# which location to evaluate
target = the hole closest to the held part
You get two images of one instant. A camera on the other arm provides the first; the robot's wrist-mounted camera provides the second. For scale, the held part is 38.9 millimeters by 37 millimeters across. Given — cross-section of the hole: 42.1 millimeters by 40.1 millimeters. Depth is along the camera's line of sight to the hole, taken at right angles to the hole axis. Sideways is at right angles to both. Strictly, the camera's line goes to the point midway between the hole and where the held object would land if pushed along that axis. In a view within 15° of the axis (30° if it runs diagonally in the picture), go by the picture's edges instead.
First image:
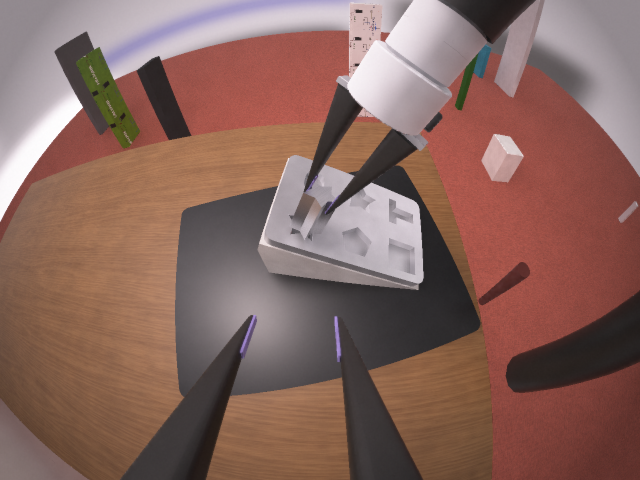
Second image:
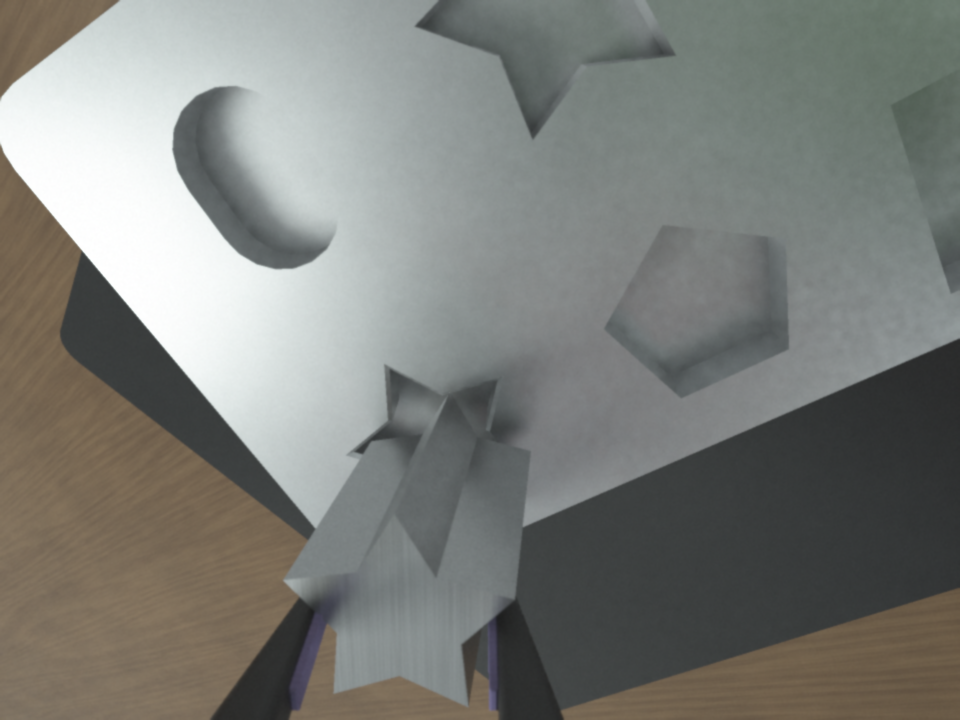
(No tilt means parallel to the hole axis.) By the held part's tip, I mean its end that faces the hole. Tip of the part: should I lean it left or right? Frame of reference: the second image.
Left.

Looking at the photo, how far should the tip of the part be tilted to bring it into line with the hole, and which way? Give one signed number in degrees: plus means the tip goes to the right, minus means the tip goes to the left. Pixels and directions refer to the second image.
-5°

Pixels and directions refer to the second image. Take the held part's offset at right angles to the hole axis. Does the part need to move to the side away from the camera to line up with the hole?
No

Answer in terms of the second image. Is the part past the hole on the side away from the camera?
Yes

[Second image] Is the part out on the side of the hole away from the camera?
Yes

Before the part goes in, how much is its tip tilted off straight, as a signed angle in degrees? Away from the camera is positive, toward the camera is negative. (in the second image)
+7°

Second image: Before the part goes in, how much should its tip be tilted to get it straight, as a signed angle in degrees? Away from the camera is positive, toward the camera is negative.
-7°

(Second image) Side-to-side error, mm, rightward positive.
4.2 mm
